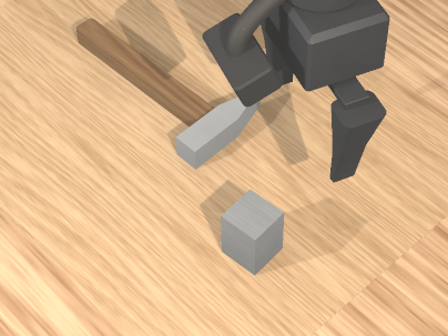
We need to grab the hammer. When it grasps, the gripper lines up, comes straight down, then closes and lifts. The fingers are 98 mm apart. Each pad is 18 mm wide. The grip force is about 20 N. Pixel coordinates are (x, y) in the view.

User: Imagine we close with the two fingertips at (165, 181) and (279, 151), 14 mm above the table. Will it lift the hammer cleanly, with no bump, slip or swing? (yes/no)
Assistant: no
